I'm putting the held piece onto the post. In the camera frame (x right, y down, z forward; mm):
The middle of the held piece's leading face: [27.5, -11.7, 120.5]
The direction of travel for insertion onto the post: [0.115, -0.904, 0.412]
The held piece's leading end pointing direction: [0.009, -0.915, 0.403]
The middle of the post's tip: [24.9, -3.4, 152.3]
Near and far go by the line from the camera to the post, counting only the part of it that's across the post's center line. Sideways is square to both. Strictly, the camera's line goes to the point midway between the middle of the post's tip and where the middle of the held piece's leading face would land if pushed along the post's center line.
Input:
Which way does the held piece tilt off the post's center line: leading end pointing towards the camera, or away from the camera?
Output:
towards
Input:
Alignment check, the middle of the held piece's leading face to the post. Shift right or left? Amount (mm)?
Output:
8 mm left
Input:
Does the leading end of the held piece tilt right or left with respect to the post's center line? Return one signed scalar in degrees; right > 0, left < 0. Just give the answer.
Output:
-6
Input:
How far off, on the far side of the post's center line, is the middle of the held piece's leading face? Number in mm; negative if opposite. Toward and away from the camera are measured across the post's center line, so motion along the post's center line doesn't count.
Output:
-31
